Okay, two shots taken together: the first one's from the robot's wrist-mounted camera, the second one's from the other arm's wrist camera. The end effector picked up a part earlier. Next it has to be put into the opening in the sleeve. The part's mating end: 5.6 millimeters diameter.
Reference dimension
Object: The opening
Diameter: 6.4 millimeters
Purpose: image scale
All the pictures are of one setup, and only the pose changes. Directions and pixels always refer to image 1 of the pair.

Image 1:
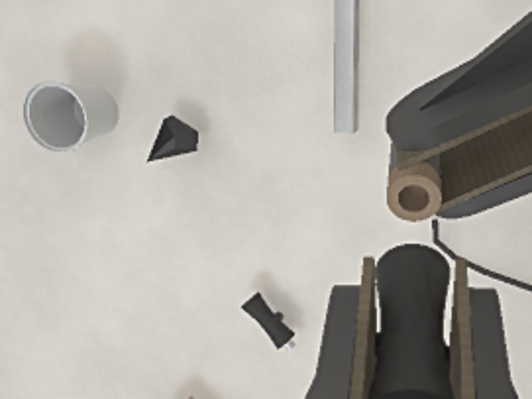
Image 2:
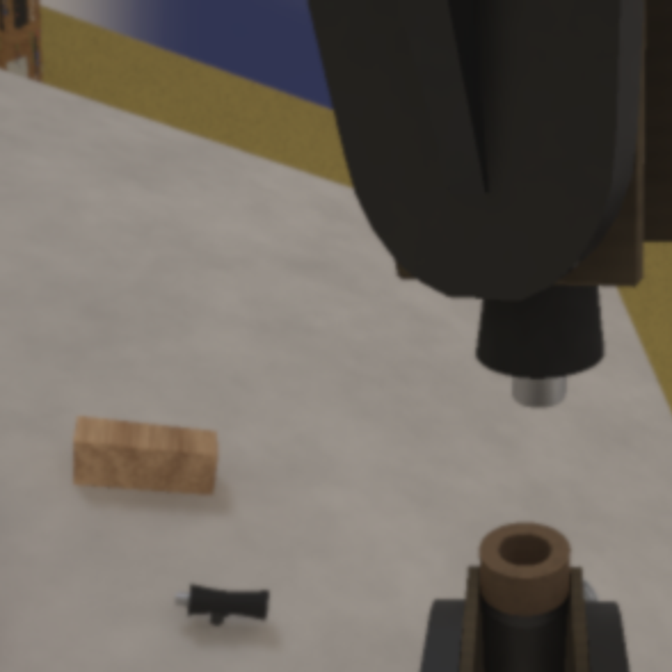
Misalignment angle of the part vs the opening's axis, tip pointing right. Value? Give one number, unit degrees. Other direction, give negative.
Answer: 0
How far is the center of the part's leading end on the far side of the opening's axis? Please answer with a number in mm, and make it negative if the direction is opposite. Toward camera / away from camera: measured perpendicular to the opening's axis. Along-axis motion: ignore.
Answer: -1.6
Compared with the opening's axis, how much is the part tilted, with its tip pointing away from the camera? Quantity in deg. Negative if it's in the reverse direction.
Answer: 0

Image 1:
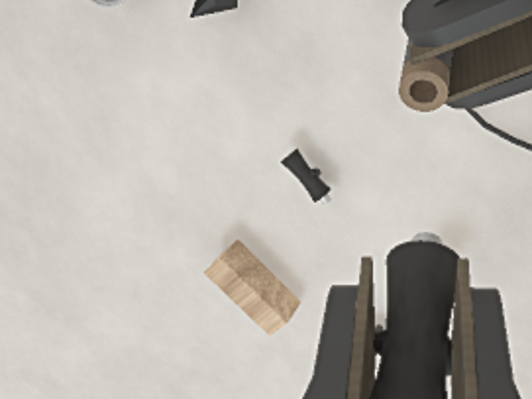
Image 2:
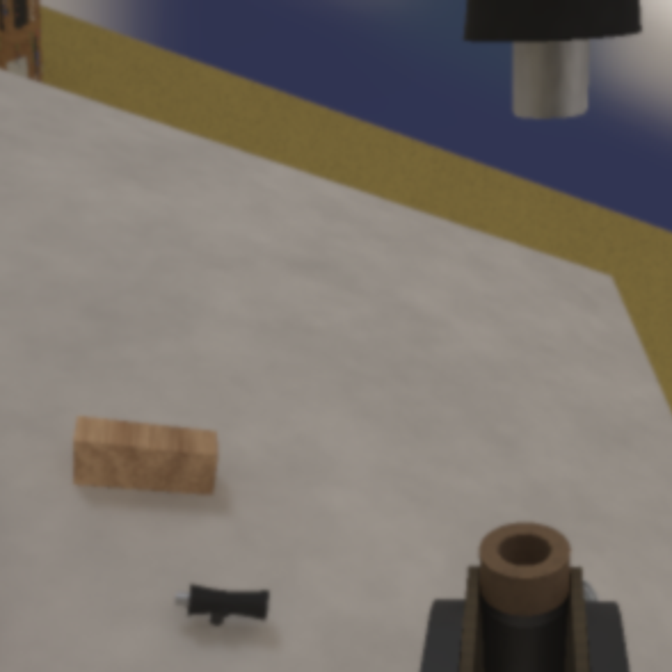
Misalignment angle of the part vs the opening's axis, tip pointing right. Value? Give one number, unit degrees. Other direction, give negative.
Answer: 0
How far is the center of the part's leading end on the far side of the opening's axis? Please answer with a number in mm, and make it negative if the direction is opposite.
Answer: -4.7
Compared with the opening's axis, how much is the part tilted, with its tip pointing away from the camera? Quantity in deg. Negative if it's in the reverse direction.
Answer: 0

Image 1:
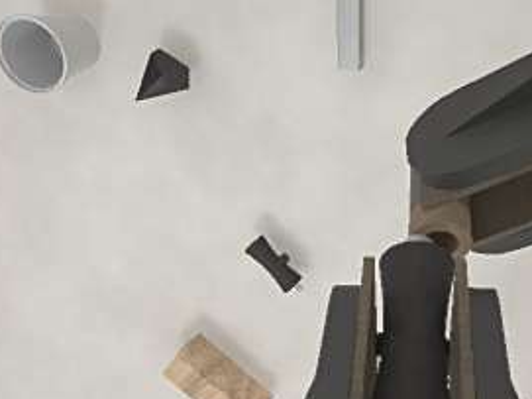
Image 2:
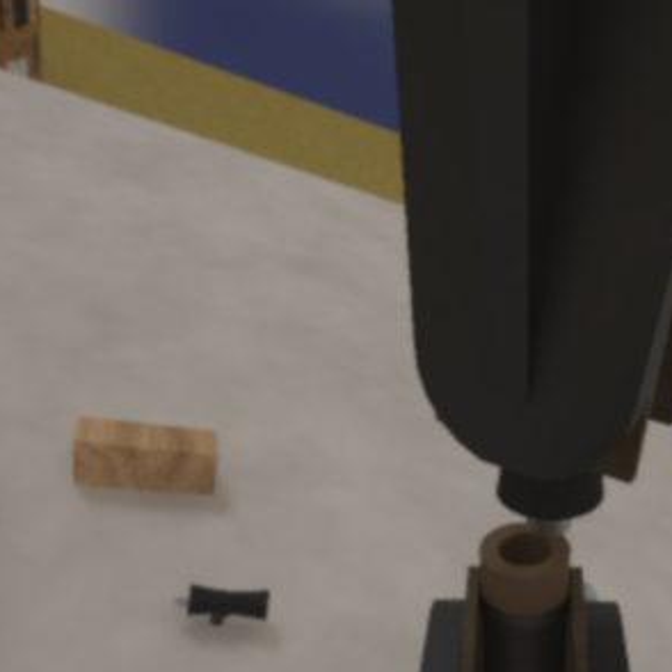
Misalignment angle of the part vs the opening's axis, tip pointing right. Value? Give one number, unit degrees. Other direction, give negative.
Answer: 1
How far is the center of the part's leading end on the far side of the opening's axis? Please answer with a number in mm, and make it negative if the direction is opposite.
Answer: -1.4
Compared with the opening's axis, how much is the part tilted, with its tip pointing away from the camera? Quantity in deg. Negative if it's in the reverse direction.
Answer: 0
